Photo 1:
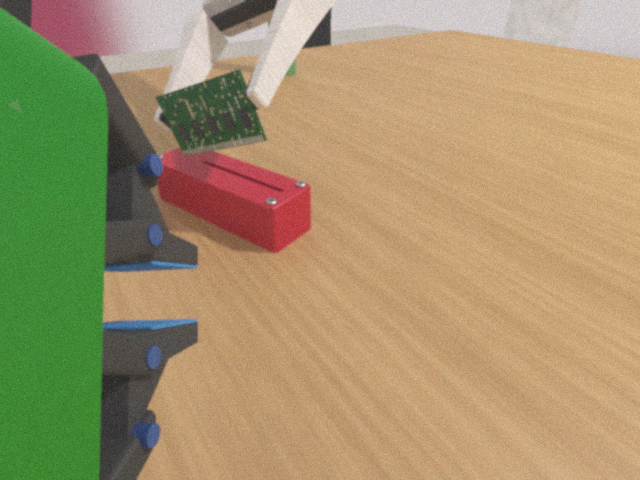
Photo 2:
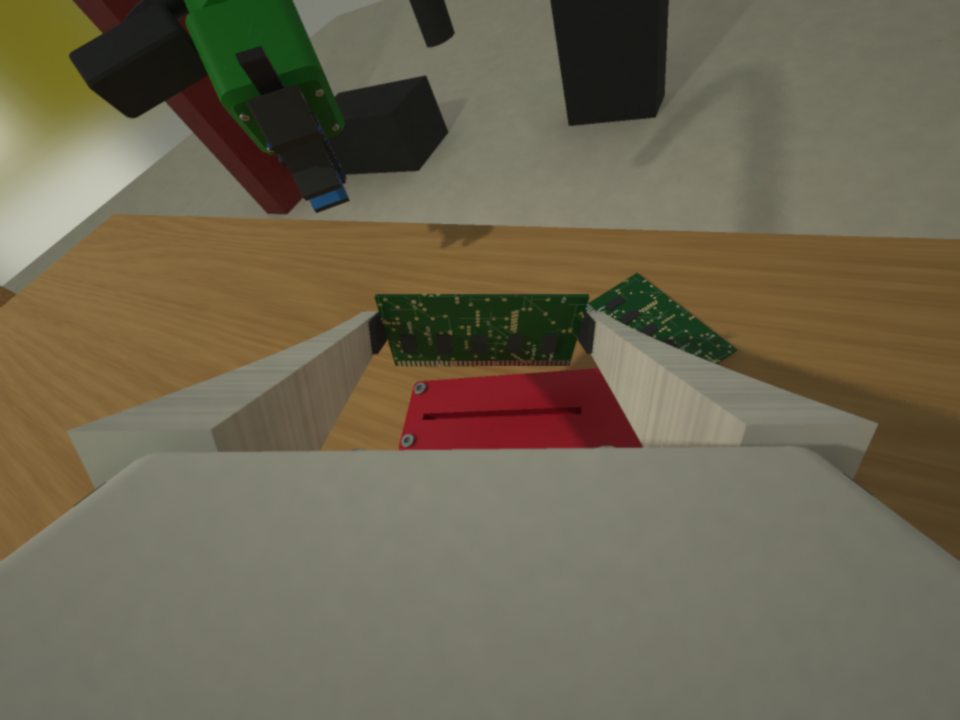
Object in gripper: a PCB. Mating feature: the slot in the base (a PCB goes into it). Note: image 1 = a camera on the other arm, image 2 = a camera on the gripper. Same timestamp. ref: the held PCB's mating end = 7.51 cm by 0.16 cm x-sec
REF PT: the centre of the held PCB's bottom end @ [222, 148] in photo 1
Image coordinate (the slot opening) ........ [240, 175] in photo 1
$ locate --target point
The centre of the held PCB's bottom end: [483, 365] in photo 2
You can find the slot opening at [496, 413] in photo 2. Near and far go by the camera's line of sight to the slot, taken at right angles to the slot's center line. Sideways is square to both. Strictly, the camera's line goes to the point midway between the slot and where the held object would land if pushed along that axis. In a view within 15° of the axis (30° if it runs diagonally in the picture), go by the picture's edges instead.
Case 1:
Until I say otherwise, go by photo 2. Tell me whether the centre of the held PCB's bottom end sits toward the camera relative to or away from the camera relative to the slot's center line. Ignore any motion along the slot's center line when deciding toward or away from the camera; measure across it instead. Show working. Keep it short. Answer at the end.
Photo 2: leading end at [483, 365], slot at [496, 413]
Photo 1: leading end at [222, 148], slot at [240, 175]
Let g be the gap along the axis, d the offset away from photo 2's camera, and s the offset to the right in photo 2
s ≈ 6.7 mm
In photo 2 it looks 20.6 mm out along the axis: 0.52 g + 0.85 d - 0.03 s = 20.6
In photo 1 it looks 17.5 mm out along the axis: 0.9 g - 0.42 d + 0.11 s = 17.5
Solving: g = 23.4 mm, d = 10.2 mm
Answer: Away
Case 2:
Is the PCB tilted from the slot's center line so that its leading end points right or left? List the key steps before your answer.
Leading end at [483, 365]
30 mm back along its center line: [482, 316]
If it were straight, that would be at [456, 322]
The difference has a component of 25.0 px right
At about 2.69 px/mm, that's 25.0 / 2.69 = 9.3 mm
Its top leans asin(9.3 / 30) = 18° that way, so its leading end points left
Answer: Left
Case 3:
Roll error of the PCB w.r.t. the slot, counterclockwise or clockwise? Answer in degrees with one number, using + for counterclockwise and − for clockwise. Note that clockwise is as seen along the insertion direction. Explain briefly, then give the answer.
Across its leading end, its midline runs from [399, 365] to [565, 364]
Matched to the slot, that would run from [401, 356] to [566, 373]
So it's rolled about 8° counterclockwise
Answer: +8
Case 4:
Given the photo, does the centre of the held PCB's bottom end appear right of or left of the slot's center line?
Right
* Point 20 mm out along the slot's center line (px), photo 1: [236, 147]
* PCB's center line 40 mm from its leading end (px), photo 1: [194, 85]
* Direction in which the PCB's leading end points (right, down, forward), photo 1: [0.31, 0.83, 0.46]
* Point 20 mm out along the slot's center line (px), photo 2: [482, 393]
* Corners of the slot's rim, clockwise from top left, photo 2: [423, 413], [581, 406], [581, 414], [422, 420]
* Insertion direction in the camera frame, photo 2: [0.30, 0.54, 0.79]
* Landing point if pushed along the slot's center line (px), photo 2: [498, 390]
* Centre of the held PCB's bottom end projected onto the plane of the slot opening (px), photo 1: [227, 181]
